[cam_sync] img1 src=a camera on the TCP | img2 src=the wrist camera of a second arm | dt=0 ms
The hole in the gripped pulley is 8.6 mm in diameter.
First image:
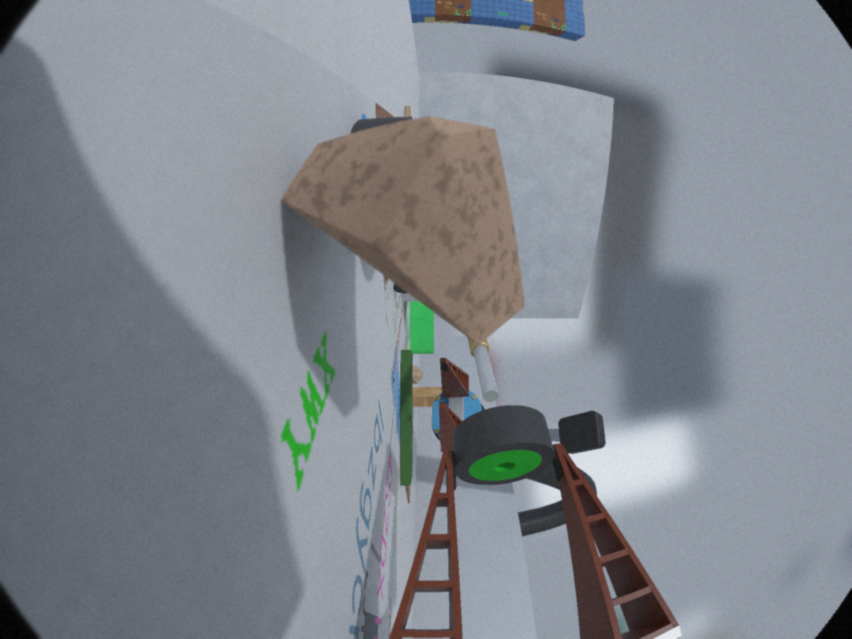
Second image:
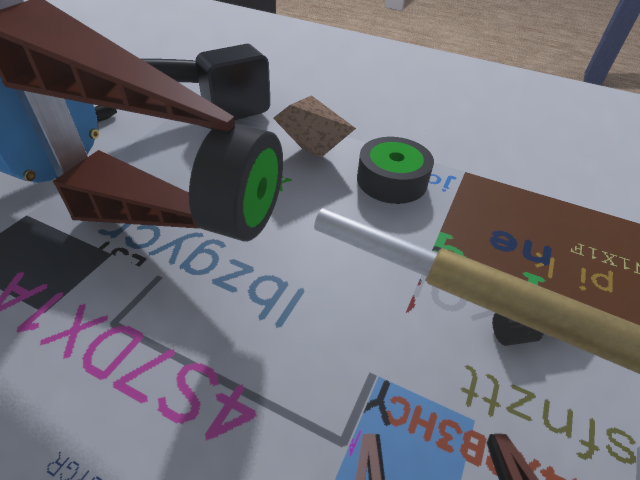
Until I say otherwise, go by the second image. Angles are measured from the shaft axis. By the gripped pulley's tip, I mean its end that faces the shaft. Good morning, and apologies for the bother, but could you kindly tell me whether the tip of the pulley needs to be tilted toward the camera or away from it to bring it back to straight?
Toward
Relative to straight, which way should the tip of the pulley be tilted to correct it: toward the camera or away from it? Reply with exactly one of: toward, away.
toward
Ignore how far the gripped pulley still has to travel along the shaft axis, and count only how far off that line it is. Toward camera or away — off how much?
2.9 mm away from the camera.
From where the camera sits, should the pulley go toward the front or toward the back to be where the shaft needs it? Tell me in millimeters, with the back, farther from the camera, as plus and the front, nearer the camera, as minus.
-2.9 mm
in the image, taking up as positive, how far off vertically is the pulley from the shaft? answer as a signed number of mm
+2.3 mm
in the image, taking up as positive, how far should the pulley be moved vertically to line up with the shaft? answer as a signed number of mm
-2.3 mm
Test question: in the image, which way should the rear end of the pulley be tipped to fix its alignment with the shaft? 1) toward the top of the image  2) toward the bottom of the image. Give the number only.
1
